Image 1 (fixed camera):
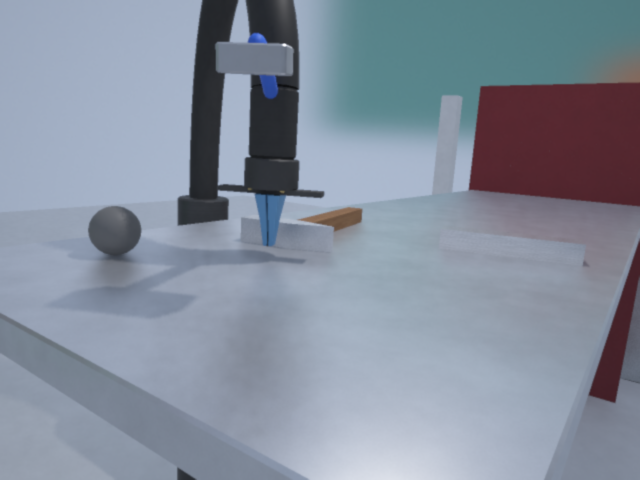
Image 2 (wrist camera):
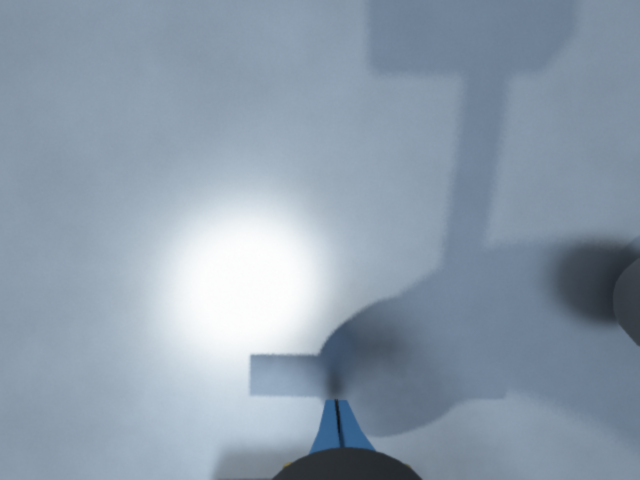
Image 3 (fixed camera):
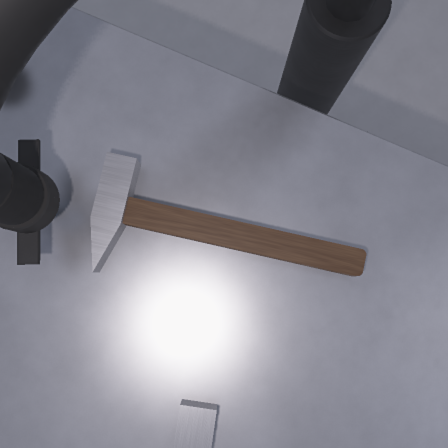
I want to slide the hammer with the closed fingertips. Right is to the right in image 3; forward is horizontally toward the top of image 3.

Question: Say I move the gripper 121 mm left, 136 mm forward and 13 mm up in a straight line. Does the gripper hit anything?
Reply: No
